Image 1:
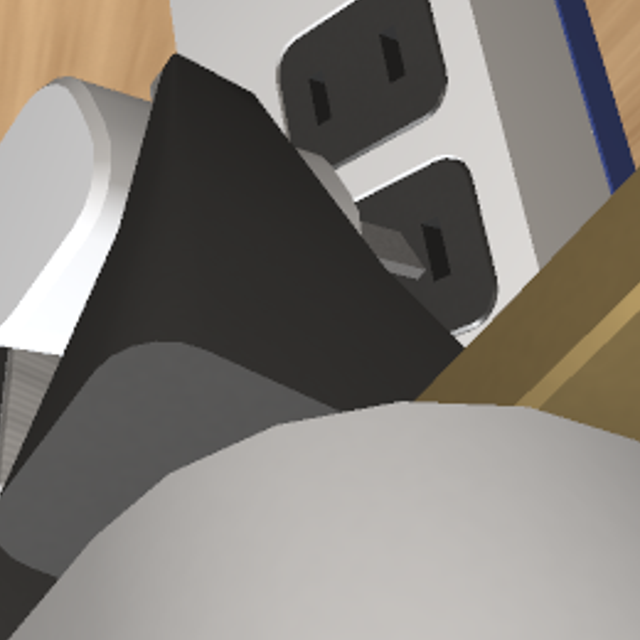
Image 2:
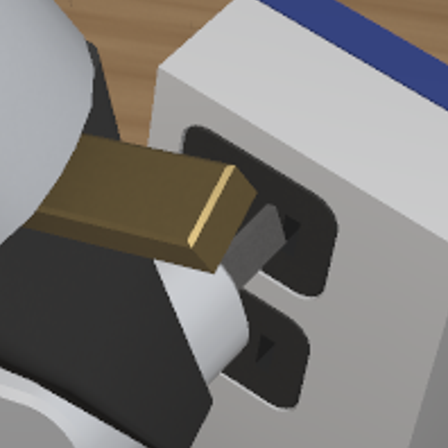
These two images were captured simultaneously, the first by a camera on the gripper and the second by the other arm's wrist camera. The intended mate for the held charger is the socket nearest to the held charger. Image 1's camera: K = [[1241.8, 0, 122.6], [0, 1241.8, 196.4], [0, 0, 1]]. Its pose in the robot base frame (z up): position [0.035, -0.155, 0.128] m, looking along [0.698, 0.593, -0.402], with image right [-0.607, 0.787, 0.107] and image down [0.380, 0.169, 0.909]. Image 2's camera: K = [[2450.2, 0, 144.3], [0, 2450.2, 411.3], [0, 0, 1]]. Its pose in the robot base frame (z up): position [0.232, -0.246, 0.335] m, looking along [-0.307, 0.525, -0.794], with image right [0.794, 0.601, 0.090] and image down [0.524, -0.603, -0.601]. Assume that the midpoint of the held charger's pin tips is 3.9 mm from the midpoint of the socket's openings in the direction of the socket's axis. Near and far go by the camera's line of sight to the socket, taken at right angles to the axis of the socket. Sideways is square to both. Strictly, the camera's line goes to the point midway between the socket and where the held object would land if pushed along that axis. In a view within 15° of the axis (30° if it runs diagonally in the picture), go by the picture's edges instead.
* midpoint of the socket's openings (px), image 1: (394, 267)
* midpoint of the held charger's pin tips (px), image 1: (377, 293)
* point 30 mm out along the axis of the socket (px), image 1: (210, 229)
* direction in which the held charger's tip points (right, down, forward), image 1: [0.79, 0.20, 0.57]
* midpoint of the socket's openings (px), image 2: (252, 213)
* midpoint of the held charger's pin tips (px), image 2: (242, 212)
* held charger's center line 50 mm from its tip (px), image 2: (17, 441)
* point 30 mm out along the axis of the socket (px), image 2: (124, 338)
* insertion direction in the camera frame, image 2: [0.60, -0.60, 0.52]
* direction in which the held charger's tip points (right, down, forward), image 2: [0.60, -0.63, 0.49]
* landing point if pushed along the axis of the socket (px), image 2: (258, 197)
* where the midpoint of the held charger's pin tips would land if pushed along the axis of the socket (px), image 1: (398, 297)
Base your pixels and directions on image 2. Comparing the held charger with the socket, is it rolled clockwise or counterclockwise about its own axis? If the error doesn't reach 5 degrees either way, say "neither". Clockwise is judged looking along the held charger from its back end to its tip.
counterclockwise
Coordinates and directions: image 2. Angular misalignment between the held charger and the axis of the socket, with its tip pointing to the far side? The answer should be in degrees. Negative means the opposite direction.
-2
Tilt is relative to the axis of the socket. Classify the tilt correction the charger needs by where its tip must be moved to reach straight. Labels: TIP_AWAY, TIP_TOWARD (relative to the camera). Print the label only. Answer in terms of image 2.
TIP_AWAY
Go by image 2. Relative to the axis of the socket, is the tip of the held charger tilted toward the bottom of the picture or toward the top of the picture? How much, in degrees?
up, 1 degree
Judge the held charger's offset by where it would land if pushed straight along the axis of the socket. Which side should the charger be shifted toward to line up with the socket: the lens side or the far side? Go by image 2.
the far side
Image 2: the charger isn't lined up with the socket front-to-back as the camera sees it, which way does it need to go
back, away from the camera
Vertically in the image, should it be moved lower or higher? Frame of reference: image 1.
Higher
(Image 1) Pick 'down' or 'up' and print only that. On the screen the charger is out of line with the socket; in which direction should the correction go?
up
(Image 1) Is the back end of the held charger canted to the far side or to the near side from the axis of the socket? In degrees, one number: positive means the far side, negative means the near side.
1
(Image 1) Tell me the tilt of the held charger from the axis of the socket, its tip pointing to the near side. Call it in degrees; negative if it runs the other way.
1
